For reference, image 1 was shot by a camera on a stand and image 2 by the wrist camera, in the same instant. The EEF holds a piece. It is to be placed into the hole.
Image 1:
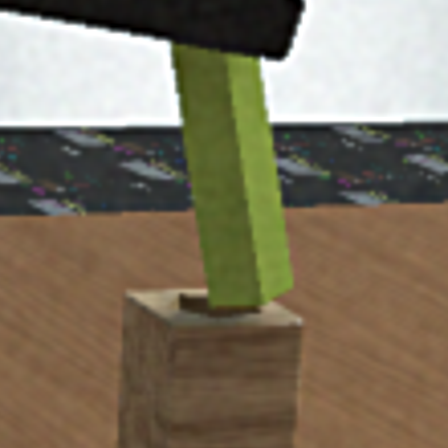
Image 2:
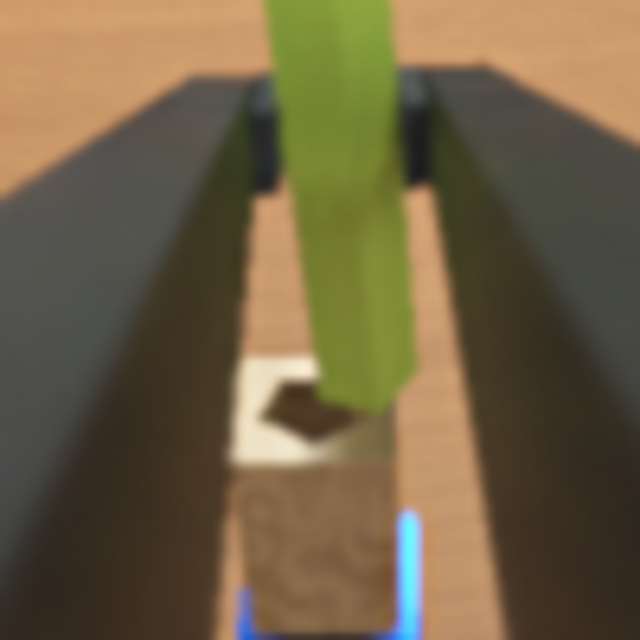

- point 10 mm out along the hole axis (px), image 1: [218, 226]
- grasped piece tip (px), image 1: [247, 295]
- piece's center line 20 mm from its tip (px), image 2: [351, 250]
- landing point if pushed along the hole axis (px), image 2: [366, 393]
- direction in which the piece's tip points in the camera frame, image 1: [0.11, 0.89, 0.44]
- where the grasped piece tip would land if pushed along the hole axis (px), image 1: [246, 316]
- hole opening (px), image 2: [314, 406]
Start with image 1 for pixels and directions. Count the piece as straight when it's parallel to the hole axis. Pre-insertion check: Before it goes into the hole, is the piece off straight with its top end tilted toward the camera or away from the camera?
Its top end is tilted 4° toward the camera.
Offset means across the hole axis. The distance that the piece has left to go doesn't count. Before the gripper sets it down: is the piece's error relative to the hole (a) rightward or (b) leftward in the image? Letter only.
a
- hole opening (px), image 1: [213, 305]
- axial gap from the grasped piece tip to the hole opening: 2.6 mm
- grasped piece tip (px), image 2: [365, 375]
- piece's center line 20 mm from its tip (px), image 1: [223, 136]
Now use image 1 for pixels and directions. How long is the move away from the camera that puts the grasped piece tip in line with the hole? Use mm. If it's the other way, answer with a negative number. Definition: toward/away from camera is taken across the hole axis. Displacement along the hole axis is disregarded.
4.3
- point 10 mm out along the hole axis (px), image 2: [308, 334]
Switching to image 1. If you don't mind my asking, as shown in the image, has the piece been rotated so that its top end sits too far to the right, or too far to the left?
Its top end sits 12° too far to the left.
